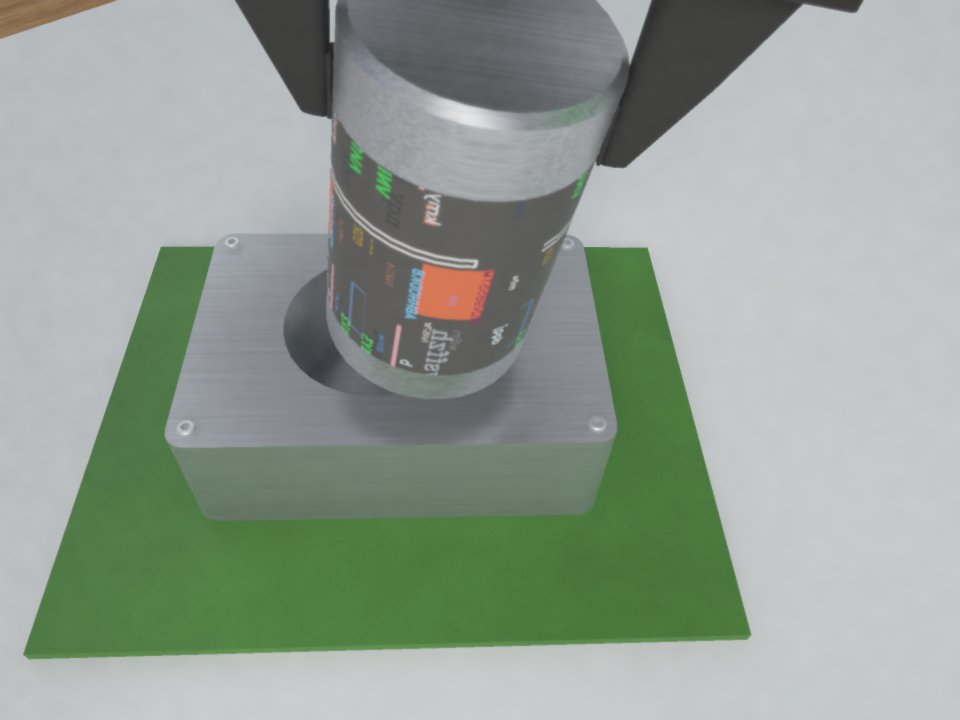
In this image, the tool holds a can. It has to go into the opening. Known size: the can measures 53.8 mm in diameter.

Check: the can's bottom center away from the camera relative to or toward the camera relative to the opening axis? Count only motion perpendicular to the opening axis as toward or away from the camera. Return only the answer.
toward

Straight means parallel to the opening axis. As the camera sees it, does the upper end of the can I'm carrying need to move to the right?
No

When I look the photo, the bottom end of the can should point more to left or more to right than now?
right

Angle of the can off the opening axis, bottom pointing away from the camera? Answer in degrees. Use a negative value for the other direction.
6

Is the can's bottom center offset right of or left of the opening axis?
right
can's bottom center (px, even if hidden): (426, 318)
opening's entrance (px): (379, 320)
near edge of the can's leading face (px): (431, 396)
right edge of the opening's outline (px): (472, 315)
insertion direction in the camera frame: [-0.04, 0.64, 0.77]
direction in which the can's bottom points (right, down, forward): [-0.18, 0.55, 0.81]
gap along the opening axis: 12.7 mm
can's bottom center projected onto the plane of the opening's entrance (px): (427, 348)
